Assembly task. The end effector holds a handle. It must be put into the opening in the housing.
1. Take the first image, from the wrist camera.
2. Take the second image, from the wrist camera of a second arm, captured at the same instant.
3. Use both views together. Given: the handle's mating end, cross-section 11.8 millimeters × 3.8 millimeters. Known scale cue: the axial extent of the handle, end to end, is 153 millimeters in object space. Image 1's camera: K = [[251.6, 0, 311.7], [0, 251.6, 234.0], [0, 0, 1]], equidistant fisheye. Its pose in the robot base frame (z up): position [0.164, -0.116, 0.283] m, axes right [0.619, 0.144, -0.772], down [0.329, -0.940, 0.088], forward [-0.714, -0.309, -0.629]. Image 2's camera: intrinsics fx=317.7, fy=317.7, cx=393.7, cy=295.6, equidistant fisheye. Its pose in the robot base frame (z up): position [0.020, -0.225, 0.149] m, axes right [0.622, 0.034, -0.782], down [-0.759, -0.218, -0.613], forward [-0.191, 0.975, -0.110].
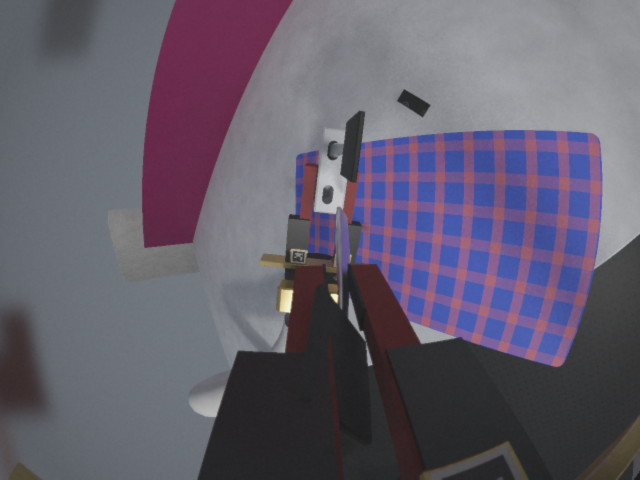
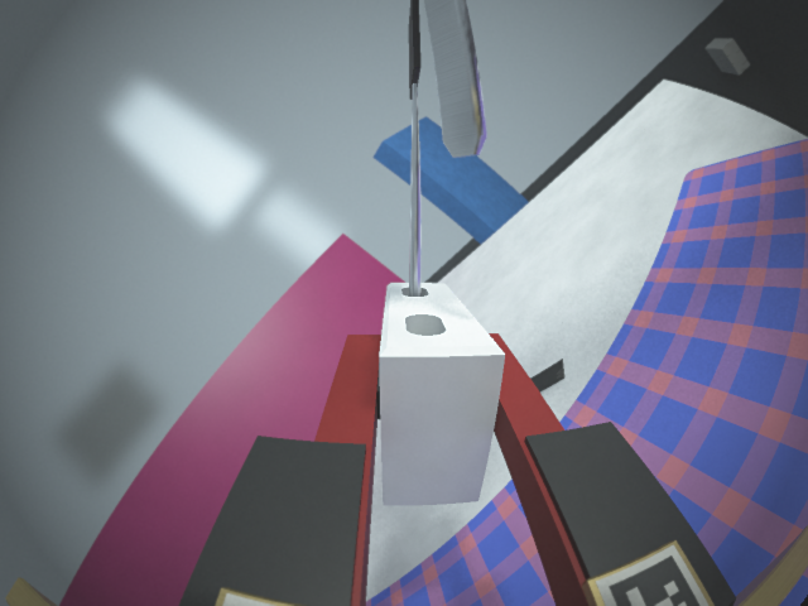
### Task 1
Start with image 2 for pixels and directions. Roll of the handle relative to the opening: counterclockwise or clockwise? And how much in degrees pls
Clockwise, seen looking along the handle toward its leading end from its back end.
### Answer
39° counterclockwise

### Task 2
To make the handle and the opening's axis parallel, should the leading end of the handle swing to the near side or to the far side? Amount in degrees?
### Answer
6° to the near side

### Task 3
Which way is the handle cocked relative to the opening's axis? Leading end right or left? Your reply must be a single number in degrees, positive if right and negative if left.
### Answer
5

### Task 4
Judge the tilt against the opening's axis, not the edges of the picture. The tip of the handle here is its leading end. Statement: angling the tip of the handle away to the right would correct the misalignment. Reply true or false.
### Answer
false

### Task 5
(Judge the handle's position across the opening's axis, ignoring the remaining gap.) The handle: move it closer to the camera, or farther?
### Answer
Farther

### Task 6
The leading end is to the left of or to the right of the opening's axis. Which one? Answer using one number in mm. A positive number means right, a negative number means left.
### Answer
9

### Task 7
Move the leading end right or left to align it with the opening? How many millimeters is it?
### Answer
9 mm left

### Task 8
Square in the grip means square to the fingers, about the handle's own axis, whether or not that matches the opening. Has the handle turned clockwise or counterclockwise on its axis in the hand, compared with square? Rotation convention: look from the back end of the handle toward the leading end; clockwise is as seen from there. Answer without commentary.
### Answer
Counterclockwise
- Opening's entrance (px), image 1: (327, 194)
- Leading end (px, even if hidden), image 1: (341, 211)
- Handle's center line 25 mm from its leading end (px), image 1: (342, 223)
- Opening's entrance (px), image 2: (424, 323)
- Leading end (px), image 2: (466, 156)
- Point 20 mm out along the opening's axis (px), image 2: (426, 243)
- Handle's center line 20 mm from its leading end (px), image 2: (456, 74)
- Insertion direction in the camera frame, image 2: [0.00, 0.98, 0.22]
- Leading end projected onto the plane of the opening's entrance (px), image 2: (462, 330)
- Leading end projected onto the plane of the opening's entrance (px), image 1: (336, 201)
